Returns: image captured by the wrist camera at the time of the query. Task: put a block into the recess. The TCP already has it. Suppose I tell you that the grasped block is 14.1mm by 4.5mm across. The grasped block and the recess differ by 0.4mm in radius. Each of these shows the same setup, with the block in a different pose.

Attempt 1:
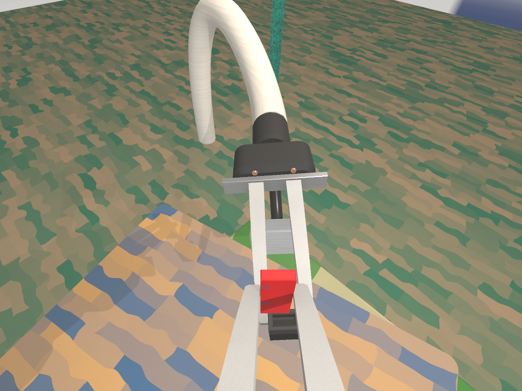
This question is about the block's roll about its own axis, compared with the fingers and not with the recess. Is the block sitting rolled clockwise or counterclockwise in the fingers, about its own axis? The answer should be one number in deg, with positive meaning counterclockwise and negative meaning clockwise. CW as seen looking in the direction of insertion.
0
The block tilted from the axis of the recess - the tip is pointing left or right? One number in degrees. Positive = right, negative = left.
-4
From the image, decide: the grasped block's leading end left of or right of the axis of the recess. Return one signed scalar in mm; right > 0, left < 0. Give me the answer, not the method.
-6.1
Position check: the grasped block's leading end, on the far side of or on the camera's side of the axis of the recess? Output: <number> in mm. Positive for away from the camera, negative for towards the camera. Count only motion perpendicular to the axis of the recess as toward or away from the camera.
1.5

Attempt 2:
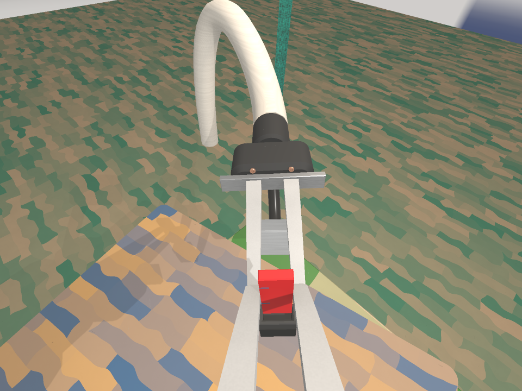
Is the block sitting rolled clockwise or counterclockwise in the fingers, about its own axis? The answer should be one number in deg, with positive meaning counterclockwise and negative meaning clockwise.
0
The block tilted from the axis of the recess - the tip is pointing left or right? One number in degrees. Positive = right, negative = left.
0
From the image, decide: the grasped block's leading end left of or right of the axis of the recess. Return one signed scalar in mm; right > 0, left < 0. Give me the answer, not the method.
0.0
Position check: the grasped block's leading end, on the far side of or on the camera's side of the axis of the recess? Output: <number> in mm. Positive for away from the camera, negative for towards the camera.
0.0

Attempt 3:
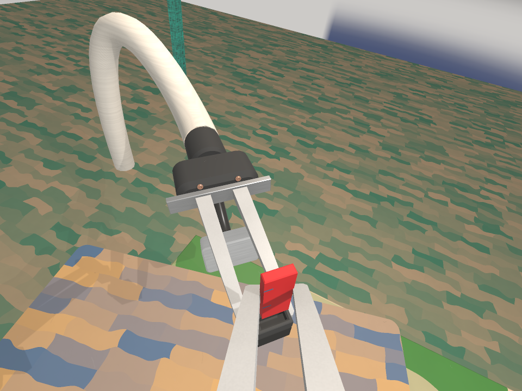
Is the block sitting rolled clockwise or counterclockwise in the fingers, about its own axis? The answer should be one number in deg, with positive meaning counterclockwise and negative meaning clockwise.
20
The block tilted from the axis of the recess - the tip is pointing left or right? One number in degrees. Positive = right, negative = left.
0
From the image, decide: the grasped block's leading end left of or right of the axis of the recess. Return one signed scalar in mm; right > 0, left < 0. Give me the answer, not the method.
-0.1
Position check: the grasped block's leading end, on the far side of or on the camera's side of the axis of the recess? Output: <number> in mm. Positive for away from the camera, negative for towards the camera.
-0.1

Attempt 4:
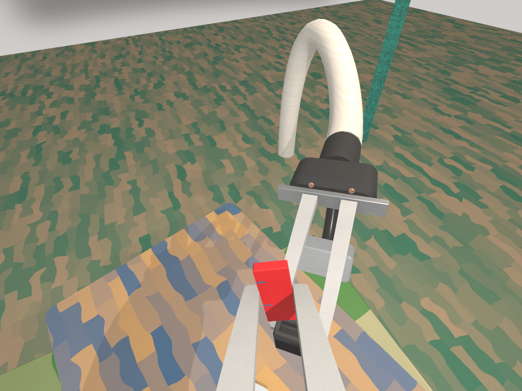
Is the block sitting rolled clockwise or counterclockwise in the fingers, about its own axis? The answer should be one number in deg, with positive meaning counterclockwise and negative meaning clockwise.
-1
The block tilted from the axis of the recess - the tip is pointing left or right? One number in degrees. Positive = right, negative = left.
4
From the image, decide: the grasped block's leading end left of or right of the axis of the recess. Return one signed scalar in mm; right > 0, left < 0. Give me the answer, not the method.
-5.2
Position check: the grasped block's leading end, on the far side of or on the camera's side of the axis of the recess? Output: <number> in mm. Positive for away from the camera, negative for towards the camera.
1.9

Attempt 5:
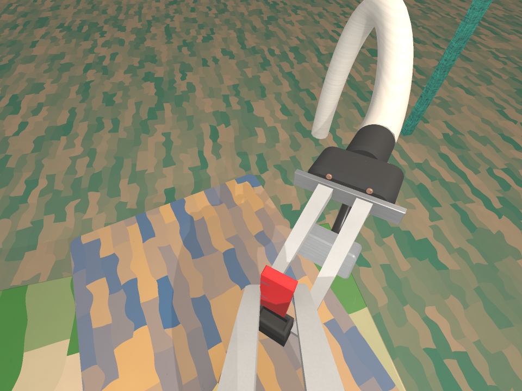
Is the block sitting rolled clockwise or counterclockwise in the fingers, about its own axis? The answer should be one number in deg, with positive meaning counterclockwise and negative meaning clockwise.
-28
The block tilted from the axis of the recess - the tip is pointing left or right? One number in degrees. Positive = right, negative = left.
-4
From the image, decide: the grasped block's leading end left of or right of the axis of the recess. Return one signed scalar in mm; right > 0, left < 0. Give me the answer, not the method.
0.4
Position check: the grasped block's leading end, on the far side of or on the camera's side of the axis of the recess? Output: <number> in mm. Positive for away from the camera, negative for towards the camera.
2.2

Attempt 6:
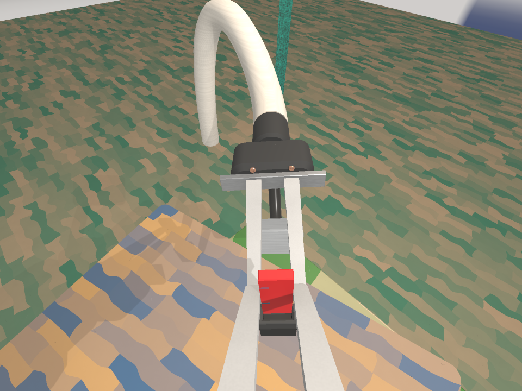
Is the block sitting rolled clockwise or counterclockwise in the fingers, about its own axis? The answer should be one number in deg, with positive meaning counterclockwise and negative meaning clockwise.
0
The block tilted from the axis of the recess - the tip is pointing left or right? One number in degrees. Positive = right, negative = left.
-1
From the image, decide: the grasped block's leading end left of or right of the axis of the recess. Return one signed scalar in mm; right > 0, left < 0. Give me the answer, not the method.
0.0
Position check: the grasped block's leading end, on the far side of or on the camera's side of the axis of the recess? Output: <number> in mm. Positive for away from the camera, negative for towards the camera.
0.0

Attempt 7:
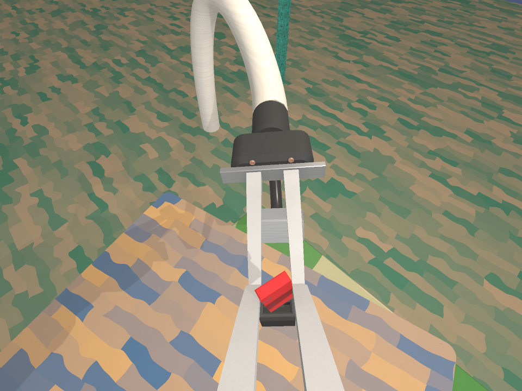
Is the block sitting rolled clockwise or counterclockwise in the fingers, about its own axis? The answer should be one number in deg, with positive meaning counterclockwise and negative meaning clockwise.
30
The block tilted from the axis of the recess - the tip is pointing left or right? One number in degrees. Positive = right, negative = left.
4
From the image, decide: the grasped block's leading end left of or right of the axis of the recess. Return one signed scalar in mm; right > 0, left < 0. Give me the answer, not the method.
2.4

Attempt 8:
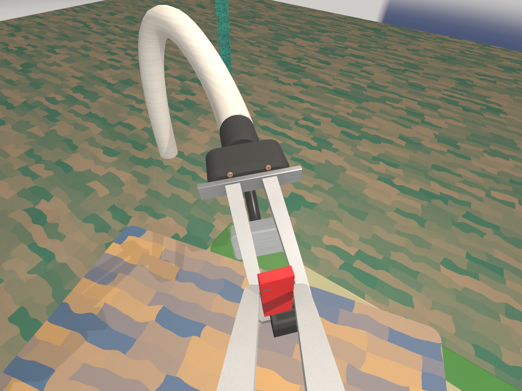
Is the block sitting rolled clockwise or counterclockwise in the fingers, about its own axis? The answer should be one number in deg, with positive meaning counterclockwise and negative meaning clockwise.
14
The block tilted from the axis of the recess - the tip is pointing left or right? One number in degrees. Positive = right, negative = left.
0
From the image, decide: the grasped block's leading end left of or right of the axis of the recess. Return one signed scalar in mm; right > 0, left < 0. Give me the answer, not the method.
-6.2
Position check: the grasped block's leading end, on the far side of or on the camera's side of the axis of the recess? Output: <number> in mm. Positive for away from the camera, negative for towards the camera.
-1.4
